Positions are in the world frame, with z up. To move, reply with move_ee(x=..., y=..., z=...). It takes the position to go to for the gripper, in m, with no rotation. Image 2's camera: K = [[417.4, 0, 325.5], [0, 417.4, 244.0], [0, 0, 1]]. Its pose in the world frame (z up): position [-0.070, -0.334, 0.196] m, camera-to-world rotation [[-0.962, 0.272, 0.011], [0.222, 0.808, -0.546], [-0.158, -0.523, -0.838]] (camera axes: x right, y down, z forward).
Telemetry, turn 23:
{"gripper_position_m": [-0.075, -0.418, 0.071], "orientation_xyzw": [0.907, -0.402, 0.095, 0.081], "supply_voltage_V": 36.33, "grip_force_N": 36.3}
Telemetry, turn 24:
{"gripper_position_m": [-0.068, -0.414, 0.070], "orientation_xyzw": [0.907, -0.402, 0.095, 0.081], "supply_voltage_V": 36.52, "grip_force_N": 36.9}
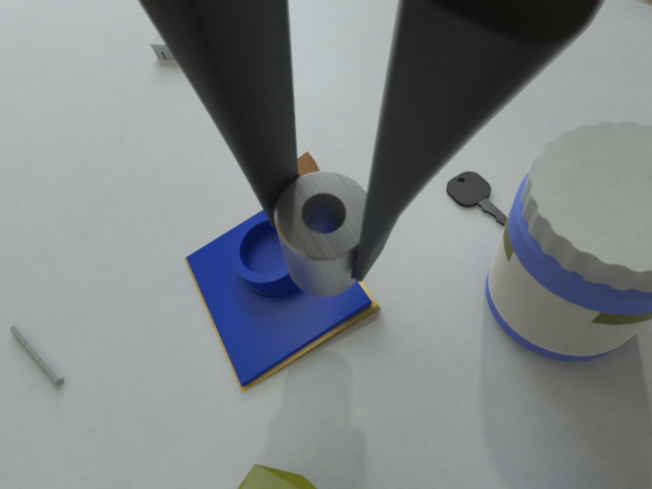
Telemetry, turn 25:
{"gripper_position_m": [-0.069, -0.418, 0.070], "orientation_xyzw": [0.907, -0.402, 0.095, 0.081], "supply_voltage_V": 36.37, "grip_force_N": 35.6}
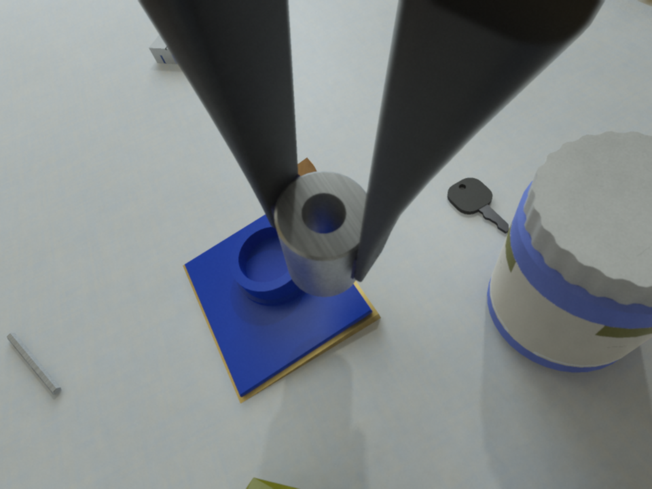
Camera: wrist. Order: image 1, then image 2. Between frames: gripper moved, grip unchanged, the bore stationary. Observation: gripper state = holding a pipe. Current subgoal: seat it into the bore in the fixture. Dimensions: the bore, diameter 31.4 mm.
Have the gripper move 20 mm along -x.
move_ee(x=-0.089, y=-0.418, z=0.070)
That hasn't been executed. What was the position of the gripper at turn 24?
[-0.068, -0.414, 0.070]
